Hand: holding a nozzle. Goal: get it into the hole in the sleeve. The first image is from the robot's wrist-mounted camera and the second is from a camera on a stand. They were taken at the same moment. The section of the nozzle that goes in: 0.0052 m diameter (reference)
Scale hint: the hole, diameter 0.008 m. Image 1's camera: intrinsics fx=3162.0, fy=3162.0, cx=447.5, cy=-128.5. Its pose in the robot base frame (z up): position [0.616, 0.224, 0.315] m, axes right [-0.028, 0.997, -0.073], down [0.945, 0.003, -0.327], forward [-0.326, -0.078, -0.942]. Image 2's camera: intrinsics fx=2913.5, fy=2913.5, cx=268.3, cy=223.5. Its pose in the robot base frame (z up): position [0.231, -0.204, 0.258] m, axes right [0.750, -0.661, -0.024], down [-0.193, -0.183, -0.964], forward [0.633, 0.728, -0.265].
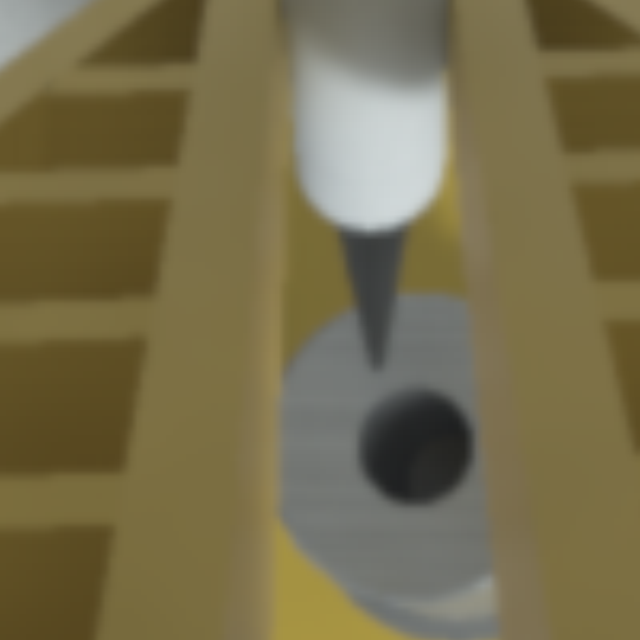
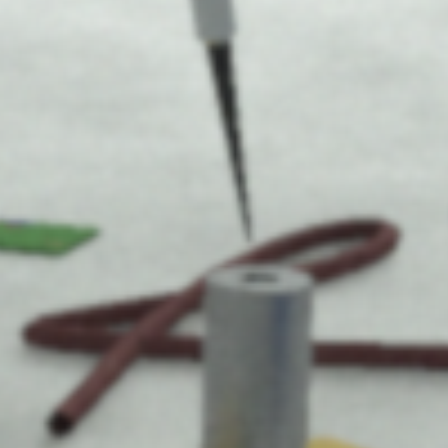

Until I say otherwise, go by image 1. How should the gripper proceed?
Swing the nozzle's rear end 5° to the left and 10° toward the bottom of the picture, pivoting on its tip. Shift the nozzle 1.9 mm to the right and 4.8 mm toward the bottom of the picture. Then slide it straight in.
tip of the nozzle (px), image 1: (377, 363)
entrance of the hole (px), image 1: (415, 446)
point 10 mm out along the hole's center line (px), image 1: (402, 434)
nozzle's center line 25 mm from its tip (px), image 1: (373, 246)
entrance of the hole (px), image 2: (259, 278)
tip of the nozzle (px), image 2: (249, 240)
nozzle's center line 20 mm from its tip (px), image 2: (233, 139)
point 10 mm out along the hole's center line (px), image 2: (261, 227)
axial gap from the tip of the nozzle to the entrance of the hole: 8.5 mm
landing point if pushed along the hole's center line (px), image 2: (248, 283)
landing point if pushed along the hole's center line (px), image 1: (389, 376)
